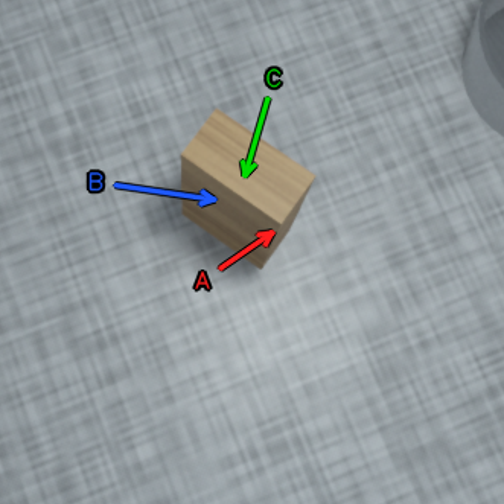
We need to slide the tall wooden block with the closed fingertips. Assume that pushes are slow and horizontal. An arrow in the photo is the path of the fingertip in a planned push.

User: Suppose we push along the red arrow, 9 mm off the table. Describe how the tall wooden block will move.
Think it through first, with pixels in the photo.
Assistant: The push goes from [220, 268] to [272, 232].
In the photo, it goes mostly right.
The center of mass is at [241, 197]. Projected to the push's height, it's at [236, 219].
The push's line passes below the center of mass.
Pushing right, below the center of mass, turns it counterclockwise.
Answer: It slides, and turns counterclockwise by about 20° (seen from above).
